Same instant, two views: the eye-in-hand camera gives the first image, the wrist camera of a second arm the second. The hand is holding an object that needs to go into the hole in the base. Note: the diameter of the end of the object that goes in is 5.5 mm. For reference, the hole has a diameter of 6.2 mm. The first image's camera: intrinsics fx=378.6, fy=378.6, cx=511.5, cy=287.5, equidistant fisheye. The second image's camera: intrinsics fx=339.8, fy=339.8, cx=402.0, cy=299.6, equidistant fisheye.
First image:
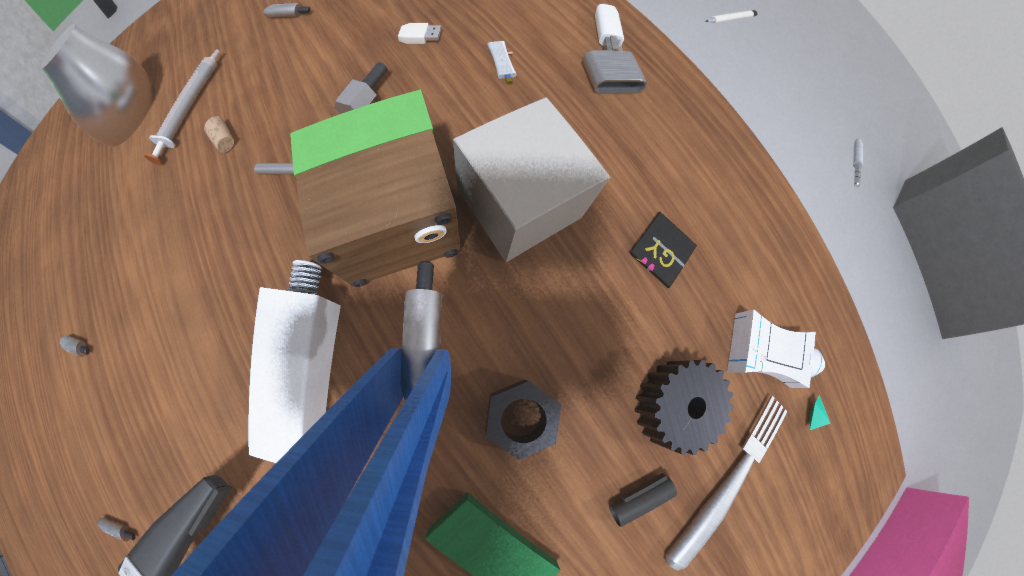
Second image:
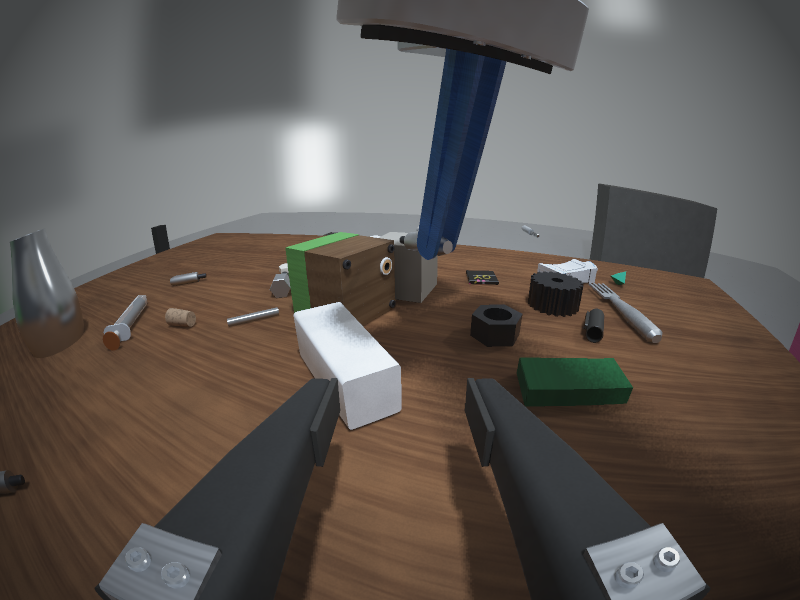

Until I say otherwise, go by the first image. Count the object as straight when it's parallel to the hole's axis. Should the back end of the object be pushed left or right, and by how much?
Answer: Right, 20°
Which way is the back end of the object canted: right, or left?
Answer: It's canted left.
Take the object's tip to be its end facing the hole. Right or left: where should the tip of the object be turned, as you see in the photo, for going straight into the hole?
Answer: left
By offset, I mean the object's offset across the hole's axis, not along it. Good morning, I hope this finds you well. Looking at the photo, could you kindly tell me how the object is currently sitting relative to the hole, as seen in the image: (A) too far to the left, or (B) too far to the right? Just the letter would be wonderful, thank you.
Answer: A
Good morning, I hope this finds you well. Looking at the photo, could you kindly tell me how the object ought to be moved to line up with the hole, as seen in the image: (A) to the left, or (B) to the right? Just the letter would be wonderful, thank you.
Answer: B
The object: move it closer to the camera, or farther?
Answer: Farther
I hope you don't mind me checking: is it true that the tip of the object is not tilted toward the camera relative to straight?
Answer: Yes
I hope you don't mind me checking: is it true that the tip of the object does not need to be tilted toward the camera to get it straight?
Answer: No
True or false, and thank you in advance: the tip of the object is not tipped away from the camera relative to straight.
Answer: False
